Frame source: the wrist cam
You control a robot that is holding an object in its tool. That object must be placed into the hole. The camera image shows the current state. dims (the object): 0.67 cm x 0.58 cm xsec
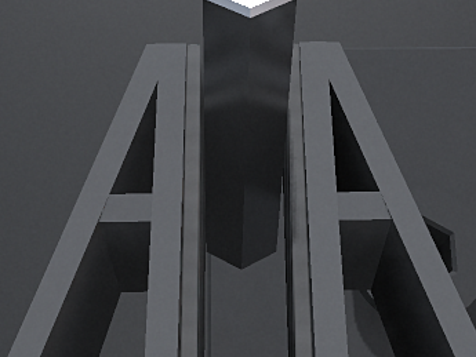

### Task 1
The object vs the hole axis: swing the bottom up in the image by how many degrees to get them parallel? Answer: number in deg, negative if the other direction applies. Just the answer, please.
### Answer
+21
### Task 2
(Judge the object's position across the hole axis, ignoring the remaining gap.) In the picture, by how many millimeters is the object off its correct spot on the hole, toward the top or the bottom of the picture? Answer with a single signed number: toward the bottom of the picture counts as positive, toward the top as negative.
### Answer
+1.6 mm
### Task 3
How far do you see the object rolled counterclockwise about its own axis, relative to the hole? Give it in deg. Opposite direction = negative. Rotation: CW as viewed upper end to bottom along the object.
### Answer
0
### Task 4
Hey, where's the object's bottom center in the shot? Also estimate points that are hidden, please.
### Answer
(240,236)
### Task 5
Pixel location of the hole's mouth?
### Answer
(421,252)
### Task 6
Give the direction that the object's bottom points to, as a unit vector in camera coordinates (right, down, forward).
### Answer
[-0.01, 0.66, 0.75]
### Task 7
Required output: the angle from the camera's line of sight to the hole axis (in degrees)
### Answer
14
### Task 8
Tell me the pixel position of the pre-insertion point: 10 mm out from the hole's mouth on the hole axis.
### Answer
(439,233)
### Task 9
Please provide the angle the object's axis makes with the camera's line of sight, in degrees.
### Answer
32
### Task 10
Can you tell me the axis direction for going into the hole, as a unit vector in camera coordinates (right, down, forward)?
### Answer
[0.00, 0.35, 0.94]
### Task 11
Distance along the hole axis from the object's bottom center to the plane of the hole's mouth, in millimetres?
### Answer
Can't tell exactly from nearly end-on: probably 8 to 20 mm. A side view would help.
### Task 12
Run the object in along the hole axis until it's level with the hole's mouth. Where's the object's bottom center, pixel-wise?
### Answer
(239,269)
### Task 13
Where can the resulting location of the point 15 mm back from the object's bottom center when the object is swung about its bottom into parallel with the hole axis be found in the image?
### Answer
(242,196)
